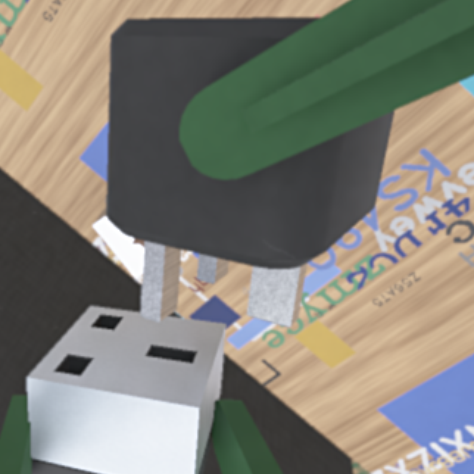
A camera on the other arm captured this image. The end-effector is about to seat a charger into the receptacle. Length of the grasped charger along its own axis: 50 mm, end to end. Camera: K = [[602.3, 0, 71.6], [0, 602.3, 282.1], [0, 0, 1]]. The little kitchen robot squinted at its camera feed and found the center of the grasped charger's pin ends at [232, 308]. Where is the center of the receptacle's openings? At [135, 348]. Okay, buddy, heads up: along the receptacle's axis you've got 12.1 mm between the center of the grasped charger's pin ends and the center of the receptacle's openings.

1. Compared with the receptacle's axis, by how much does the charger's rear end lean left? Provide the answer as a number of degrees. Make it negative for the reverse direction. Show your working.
Tip at [232, 308]
30 mm back along its center line: [251, 146]
If it were straight, that would be at [247, 145]
The difference has a component of 3.5 px right
At about 6.12 px/mm, that's 3.5 / 6.12 = 0.6 mm
Its rear end leans asin(0.6 / 30) = 1° that way, so its tip points left
Answer: -1
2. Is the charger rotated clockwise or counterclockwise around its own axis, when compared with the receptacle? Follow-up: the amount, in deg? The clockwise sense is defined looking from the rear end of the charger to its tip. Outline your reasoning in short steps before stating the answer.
Across its tip, its midline runs from [178, 292] to [294, 325]
Matched to the receptacle, that would run from [172, 299] to [297, 317]
So it's rolled about 17° clockwise
Answer: clockwise, 17 deg
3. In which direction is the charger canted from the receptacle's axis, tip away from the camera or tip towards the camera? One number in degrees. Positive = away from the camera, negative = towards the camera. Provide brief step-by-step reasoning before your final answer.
Tip at [232, 308]
30 mm back along its center line: [251, 146]
If it were straight, that would be at [247, 145]
The difference has a component of 1.4 px towards the camera
At about 0.89 px/mm, that's 1.4 / 0.89 = 1.6 mm
Its rear end leans asin(1.6 / 30) = 3° that way, so its tip points away from the camera
Answer: 3
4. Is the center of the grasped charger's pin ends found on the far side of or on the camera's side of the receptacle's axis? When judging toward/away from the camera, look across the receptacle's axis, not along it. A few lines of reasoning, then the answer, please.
Tip at [232, 308], receptacle at [135, 348]
Gap along the axis ≈ 12.1 mm
Pushed straight in, it lands at [227, 365]
Its miss has a component of 10.2 px towards the camera
Scale that way ≈ 2.25 px/mm
Offset = 10.2 / 2.25 = 4.5 mm
Answer: camera's side
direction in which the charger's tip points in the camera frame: [0.00, 0.92, 0.39]
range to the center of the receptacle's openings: 12.6 cm
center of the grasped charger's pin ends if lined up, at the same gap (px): [137, 293]
